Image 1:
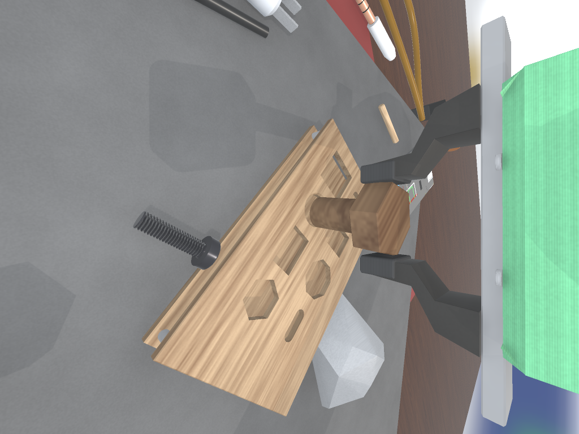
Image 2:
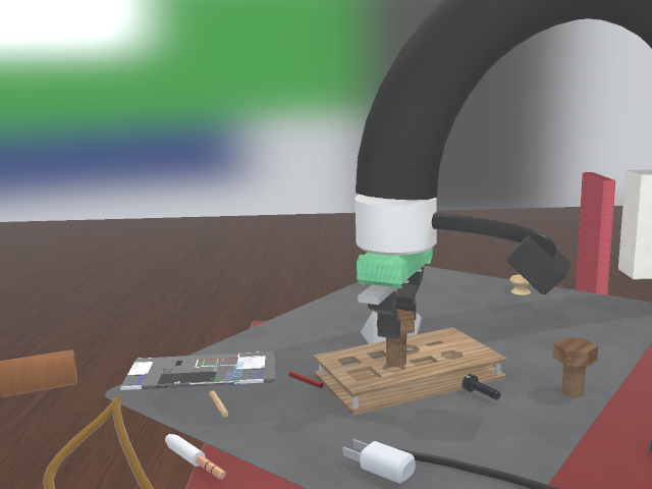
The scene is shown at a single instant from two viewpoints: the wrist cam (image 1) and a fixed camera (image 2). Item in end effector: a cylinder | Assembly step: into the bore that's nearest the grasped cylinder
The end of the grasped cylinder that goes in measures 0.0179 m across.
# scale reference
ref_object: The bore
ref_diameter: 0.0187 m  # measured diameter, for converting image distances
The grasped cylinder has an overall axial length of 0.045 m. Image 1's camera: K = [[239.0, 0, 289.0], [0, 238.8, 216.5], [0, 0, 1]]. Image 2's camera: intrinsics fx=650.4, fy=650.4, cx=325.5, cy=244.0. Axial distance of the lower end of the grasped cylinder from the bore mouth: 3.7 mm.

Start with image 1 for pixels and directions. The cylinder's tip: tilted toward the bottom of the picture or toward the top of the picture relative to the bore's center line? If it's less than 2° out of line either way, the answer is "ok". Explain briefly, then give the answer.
Tip at x=320, y=212
30 mm back along its center line: x=366, y=217
If it were straight, that would be at x=366, y=212
The difference has a component of 5.0 px toward the bottom of the picture
At about 2.02 px/mm, that's 5.0 / 2.02 = 2.5 mm
Its tail end leans asin(2.5 / 30) = 5° that way, so its tip points toward the top of the picture
Answer: up
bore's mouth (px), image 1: x=316, y=209
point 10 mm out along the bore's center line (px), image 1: x=329, y=209
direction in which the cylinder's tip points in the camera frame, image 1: [-0.67, -0.10, 0.74]
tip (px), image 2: x=396, y=363
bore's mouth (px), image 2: x=394, y=367
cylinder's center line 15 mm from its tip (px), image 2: x=396, y=346
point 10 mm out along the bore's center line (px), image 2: x=394, y=356
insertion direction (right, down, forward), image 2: [0.03, 0.97, 0.24]
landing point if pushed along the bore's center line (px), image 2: x=396, y=366
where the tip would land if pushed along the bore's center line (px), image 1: x=315, y=212
